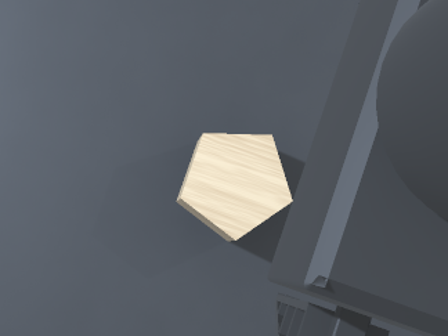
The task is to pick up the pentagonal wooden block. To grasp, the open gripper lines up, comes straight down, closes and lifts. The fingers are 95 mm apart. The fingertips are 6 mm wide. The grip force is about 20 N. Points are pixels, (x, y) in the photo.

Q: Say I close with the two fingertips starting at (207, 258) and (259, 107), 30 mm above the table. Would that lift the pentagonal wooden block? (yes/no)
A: yes
